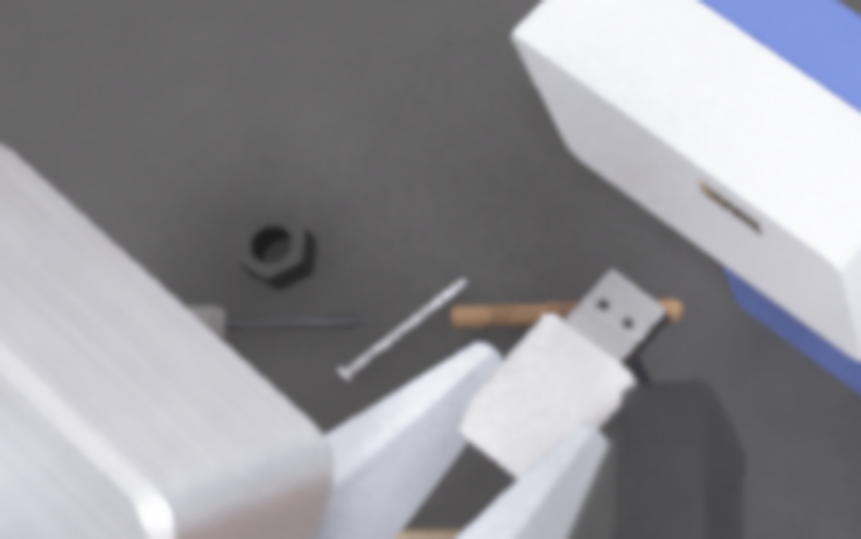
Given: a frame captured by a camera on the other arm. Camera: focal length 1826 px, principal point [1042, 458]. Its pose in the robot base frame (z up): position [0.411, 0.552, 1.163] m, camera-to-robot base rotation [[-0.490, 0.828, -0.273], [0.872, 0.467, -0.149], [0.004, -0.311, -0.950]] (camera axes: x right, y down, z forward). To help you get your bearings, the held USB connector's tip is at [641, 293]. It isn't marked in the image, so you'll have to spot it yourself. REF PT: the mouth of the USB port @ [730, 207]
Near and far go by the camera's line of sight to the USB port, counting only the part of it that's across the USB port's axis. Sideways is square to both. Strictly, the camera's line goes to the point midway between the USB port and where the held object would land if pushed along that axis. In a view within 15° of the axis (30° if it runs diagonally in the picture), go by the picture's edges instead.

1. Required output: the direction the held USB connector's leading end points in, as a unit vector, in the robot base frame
[-0.99, 0.14, 0.00]
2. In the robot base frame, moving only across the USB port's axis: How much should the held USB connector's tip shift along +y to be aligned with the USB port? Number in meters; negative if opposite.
0.0031
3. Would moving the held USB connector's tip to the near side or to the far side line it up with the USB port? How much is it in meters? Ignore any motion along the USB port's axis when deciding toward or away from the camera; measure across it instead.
Hard to tell from this view: somewhere between 0.0130 m to the near side and 0.0020 m to the near side. I'd look again from closer, or from another side.
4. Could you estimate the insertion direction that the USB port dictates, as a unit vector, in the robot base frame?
[-0.99, 0.14, 0.00]
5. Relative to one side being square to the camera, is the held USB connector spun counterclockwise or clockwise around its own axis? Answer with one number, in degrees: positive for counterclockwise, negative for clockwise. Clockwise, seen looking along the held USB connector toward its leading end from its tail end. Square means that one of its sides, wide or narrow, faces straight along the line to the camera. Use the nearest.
24
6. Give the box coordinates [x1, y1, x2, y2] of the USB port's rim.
[699, 180, 761, 234]
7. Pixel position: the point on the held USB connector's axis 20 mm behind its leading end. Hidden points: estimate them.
[560, 384]
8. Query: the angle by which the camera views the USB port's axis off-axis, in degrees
76
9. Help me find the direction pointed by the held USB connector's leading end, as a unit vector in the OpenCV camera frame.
[0.60, -0.76, 0.25]
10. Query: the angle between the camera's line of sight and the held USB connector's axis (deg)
80
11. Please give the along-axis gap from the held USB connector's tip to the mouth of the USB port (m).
0.0198
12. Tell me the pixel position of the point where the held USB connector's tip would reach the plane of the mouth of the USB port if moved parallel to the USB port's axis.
[719, 206]
